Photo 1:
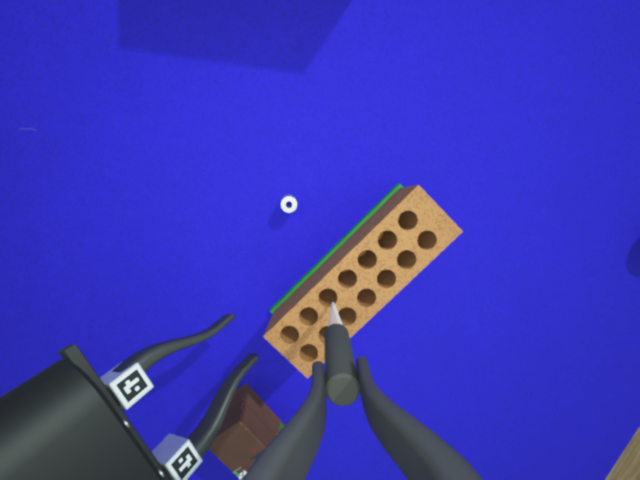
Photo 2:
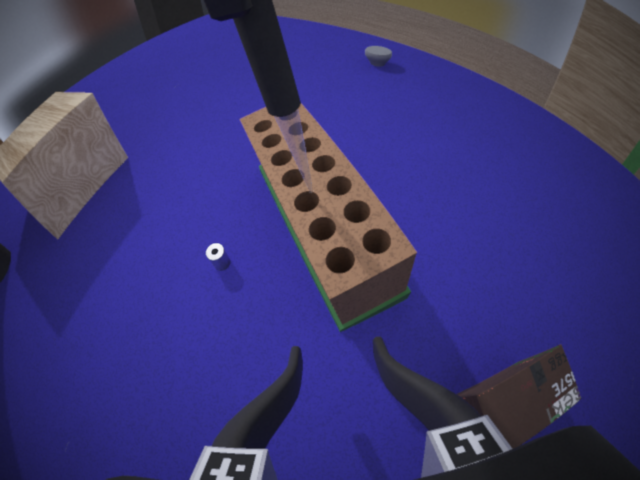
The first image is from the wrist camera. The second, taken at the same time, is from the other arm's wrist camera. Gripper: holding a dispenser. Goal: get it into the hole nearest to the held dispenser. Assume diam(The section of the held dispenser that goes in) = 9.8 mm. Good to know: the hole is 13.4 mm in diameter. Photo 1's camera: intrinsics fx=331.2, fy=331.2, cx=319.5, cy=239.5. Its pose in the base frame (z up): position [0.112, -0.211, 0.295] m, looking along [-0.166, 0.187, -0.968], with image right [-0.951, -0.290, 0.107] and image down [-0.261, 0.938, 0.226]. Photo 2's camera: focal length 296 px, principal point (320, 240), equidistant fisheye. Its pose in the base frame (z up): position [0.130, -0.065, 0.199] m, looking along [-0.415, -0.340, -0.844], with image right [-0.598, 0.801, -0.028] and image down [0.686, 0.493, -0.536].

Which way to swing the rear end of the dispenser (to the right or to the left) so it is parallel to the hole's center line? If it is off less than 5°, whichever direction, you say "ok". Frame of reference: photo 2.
ok
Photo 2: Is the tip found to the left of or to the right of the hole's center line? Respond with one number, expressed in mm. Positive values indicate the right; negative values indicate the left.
4.0
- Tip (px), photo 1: (332, 303)
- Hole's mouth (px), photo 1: (327, 297)
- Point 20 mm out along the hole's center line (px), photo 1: (328, 306)
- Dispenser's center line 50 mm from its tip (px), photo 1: (336, 332)
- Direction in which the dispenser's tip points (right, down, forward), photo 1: [0.00, -0.12, 0.99]
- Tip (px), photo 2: (311, 191)
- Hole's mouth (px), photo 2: (306, 201)
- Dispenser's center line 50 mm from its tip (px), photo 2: (286, 113)
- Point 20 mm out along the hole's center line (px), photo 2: (297, 176)
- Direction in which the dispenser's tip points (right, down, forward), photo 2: [0.17, 0.47, 0.87]
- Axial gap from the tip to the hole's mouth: 4.9 mm
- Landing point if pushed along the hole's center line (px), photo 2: (313, 197)
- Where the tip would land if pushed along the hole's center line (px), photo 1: (332, 301)
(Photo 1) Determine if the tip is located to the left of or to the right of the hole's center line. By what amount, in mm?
Right, 3.0 mm
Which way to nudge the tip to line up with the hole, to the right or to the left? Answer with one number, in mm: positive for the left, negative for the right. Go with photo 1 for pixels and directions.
3.0
